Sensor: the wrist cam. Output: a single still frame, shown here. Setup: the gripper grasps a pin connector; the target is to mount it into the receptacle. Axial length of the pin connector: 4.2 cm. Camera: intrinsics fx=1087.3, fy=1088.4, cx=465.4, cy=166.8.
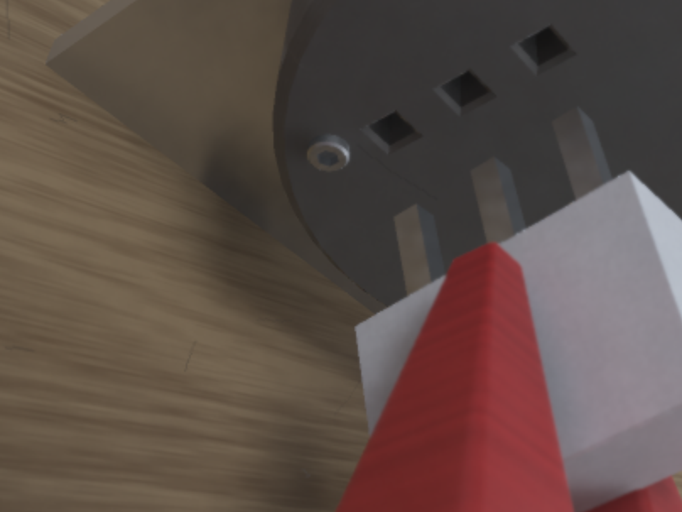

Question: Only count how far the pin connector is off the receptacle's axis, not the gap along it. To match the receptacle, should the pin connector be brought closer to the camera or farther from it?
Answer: Closer

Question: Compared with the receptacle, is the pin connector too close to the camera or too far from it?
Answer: Too far

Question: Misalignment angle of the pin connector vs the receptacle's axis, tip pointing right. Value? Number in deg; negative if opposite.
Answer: -10

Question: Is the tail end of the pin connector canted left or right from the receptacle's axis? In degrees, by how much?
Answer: Right, 10 degrees

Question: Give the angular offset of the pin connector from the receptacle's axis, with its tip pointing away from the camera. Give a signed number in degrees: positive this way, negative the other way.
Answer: -4

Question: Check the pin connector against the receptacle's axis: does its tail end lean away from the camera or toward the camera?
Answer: Away

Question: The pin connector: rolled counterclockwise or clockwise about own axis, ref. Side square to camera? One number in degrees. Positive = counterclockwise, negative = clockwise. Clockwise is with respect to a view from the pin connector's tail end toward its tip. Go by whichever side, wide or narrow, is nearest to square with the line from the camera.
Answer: 26

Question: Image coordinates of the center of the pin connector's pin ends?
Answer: (490, 170)

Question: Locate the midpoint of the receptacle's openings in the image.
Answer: (464, 93)

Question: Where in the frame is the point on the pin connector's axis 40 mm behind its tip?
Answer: (567, 475)

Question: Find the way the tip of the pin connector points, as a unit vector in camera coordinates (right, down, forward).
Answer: [-0.18, -0.75, 0.63]

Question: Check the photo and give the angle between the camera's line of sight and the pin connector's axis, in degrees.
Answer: 51 degrees

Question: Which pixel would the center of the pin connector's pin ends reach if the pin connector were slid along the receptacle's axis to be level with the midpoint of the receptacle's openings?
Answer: (488, 107)
